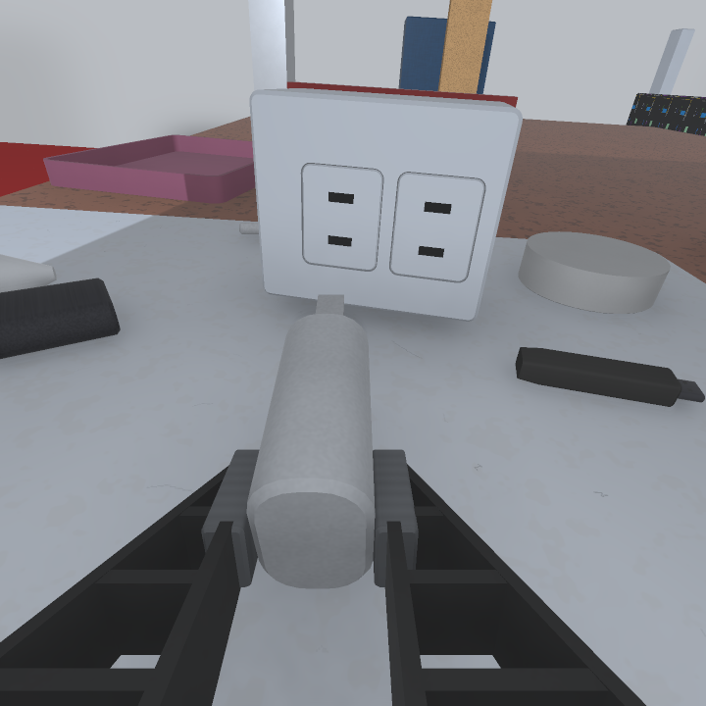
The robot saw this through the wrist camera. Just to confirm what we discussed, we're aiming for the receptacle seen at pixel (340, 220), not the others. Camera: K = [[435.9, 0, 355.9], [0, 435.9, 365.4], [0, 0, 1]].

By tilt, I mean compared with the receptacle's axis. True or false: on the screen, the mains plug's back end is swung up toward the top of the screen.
False
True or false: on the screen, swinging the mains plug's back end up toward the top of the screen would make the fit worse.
False
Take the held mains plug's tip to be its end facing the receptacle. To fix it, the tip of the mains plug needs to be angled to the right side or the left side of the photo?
It needs to be angled to the right side.
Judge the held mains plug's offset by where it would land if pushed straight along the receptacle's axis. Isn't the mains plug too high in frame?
No
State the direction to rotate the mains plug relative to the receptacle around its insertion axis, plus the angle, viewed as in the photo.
clockwise, 3°
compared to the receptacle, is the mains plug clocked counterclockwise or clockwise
counterclockwise
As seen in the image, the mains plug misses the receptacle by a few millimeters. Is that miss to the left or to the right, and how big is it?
To the right, 5.7 mm
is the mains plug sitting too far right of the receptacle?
yes
